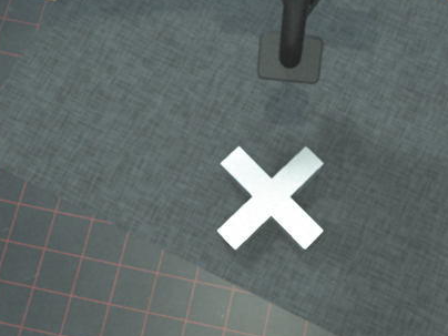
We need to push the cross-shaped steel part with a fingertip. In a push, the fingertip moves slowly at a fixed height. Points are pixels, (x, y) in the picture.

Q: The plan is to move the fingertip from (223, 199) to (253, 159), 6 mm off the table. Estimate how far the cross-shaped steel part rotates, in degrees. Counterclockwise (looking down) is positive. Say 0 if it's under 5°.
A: -37

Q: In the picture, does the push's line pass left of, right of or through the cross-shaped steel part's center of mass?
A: Left of it

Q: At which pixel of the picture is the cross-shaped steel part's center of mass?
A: (271, 199)

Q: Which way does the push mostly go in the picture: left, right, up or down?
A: up
